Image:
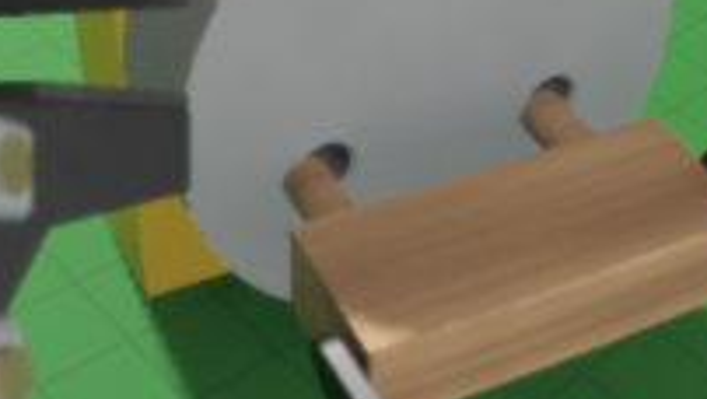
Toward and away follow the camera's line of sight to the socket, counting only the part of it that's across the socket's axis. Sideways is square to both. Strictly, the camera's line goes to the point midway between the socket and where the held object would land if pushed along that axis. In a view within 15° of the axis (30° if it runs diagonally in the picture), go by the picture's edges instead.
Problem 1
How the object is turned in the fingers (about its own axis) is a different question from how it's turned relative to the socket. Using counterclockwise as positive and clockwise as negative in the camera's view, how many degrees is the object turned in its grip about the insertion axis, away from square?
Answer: -8°
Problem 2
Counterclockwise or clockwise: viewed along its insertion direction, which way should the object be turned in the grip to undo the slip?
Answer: It should be turned counterclockwise in the grip.
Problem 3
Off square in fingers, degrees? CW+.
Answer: +8°
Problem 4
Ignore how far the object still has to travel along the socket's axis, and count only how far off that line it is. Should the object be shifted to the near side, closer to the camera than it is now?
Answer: No
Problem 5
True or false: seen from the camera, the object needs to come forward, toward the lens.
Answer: False
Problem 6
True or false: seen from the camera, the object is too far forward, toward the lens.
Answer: True
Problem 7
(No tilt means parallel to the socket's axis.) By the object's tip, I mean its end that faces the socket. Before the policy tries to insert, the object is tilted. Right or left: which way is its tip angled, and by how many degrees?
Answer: Right, 2 degrees
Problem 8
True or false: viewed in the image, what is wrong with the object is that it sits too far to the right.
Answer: False
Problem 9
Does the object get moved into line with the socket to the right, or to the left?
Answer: right
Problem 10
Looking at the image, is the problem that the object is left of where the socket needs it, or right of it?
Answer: It's left of it.
